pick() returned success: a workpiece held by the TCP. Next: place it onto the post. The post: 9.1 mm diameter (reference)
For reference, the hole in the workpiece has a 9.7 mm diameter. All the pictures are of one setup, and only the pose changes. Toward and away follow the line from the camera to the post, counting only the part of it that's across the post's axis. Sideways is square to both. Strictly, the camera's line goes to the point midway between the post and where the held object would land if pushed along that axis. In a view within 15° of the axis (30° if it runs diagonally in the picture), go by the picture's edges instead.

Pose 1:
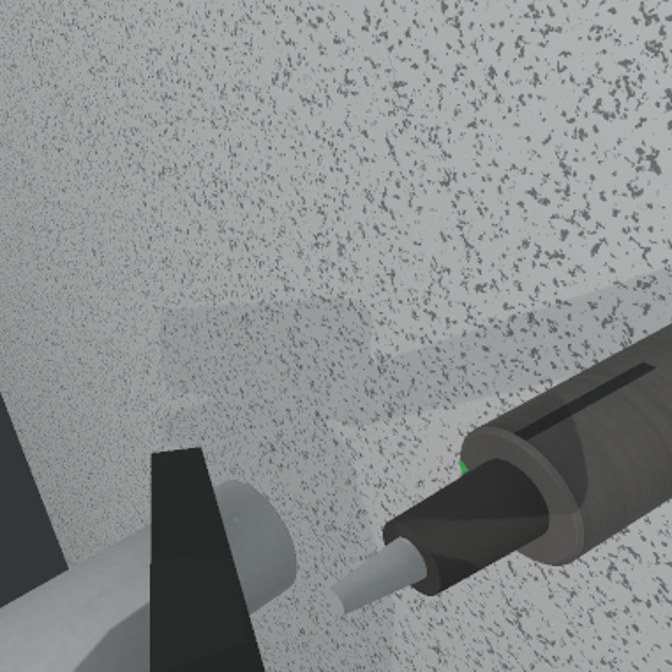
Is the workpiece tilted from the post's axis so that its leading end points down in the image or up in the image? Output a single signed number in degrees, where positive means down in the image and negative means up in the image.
-4
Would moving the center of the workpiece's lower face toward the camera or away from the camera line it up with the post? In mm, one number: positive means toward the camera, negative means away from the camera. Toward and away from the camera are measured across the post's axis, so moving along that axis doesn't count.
7.0
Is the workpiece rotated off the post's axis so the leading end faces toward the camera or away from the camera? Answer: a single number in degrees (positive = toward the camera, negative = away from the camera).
-10
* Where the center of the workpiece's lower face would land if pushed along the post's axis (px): x=265, y=528

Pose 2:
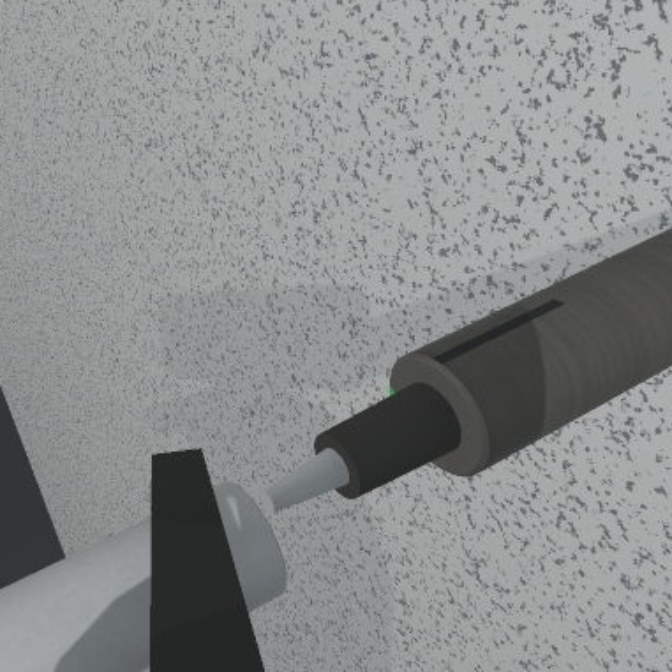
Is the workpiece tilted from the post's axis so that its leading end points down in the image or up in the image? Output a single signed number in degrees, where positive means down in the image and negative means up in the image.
1
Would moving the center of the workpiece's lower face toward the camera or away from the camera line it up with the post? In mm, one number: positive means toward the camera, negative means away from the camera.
-1.2
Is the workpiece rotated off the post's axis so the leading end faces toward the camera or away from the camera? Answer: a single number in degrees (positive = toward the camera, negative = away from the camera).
0
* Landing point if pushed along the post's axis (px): x=281, y=521

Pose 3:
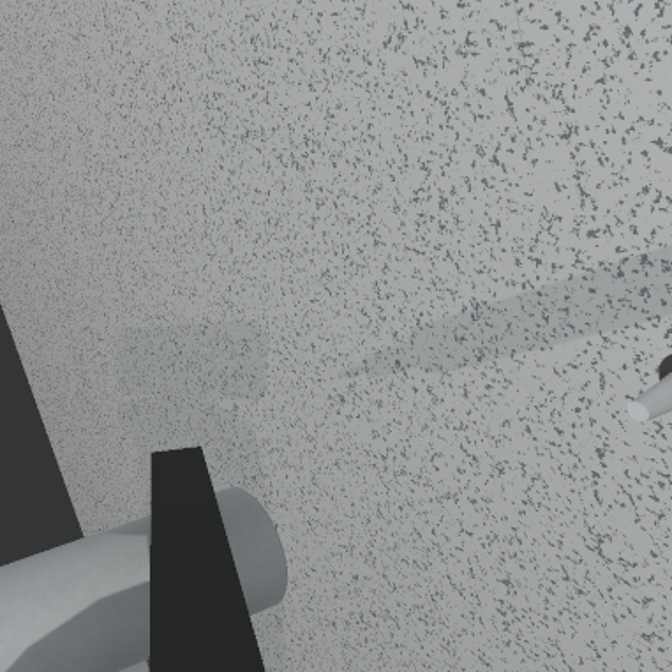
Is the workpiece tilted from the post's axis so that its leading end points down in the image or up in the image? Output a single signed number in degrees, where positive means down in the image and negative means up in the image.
5
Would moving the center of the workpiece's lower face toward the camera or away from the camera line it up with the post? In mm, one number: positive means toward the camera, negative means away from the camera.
4.2
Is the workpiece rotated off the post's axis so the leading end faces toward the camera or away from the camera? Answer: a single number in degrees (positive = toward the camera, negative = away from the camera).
-6
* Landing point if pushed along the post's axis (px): x=580, y=376

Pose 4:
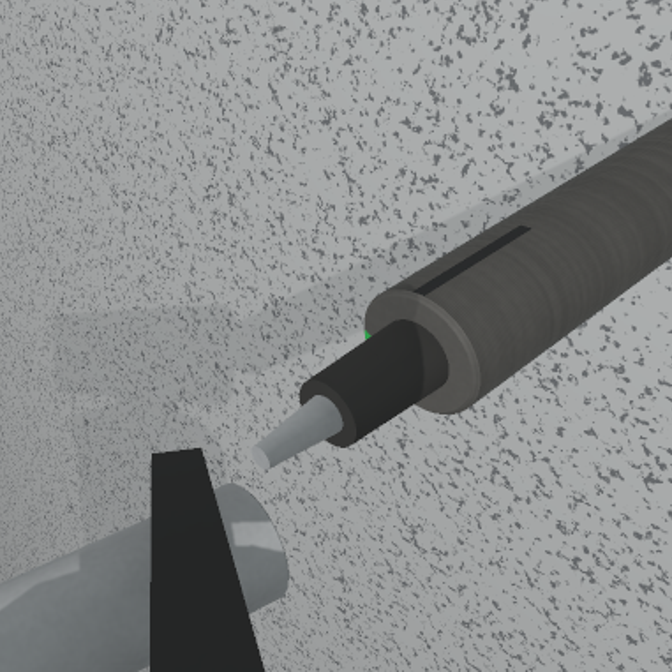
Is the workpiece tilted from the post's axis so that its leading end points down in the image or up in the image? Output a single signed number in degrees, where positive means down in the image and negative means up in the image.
9
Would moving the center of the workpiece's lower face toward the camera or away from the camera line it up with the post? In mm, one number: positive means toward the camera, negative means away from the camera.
9.6
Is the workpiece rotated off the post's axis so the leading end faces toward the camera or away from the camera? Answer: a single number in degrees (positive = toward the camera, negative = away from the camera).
0
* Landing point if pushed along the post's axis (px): x=262, y=532

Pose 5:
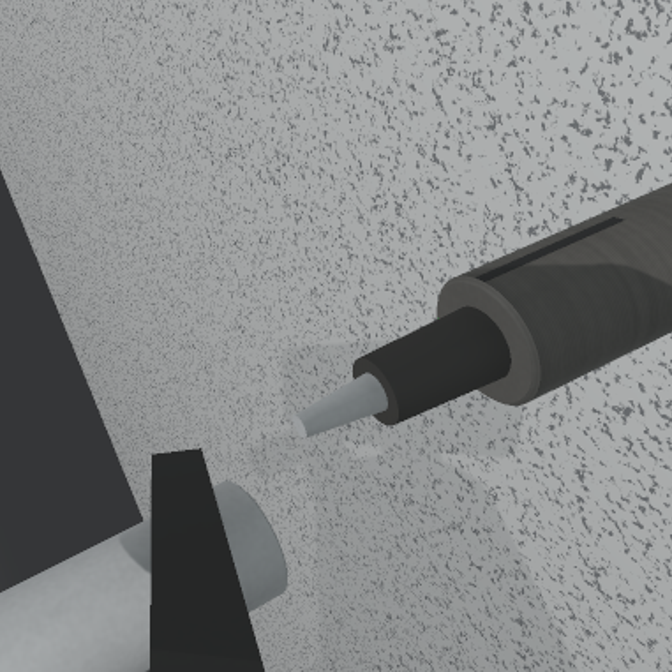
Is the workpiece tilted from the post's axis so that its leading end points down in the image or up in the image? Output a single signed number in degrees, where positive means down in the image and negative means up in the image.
-2
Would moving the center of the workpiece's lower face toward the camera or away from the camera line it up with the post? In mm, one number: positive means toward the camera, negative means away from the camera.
5.4
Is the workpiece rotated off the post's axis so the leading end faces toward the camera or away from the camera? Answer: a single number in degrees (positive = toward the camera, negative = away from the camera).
-6
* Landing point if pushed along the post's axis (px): x=320, y=502

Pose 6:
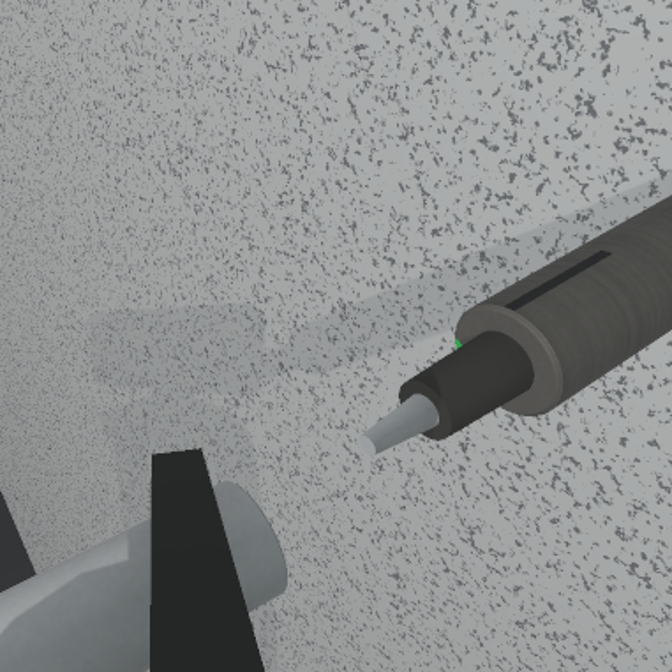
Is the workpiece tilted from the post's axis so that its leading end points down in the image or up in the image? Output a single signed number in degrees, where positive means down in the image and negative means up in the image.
3
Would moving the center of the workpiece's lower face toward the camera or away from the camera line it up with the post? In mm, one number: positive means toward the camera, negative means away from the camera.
-1.2
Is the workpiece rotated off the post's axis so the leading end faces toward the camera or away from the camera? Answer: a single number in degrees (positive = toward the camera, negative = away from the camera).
3
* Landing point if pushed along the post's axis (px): x=380, y=455

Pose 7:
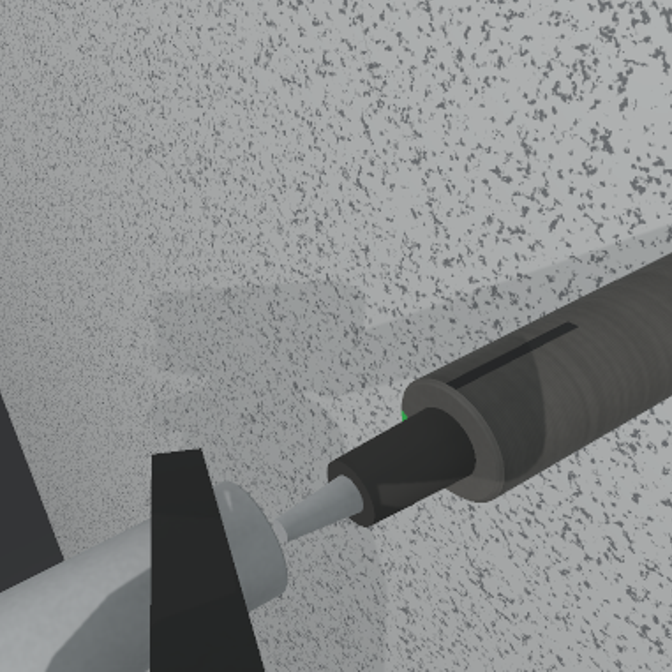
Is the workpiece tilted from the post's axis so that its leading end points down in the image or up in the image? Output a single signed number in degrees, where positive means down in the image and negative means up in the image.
0
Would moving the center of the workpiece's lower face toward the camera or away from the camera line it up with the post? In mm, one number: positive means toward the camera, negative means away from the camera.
-1.2
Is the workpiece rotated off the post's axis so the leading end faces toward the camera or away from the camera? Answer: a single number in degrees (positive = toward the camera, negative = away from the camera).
0
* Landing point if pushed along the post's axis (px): x=279, y=521
